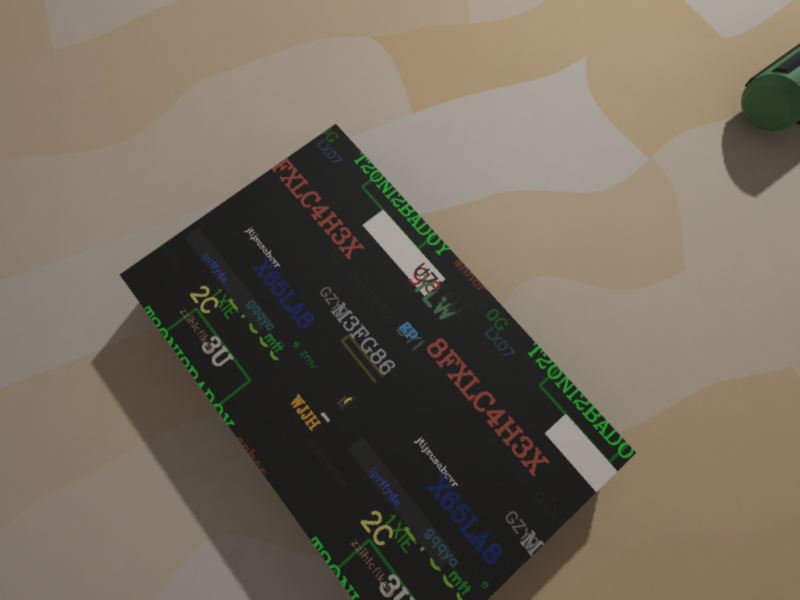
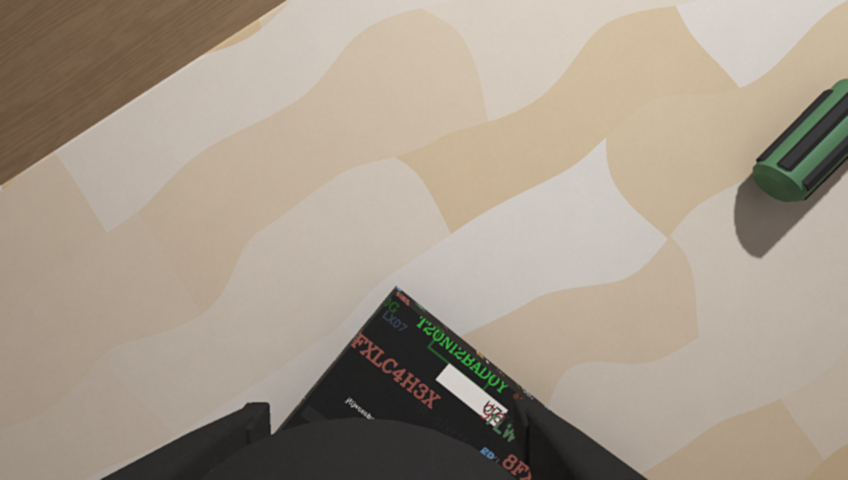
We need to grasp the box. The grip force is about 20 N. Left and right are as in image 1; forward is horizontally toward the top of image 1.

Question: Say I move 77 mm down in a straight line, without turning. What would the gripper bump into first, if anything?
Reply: Nothing
